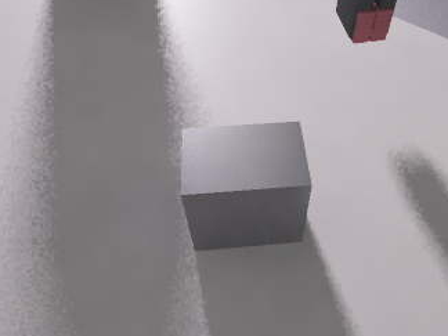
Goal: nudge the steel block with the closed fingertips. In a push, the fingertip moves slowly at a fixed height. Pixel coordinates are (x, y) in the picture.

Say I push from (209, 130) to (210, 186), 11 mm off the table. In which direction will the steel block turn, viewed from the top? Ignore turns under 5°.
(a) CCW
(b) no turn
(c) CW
a
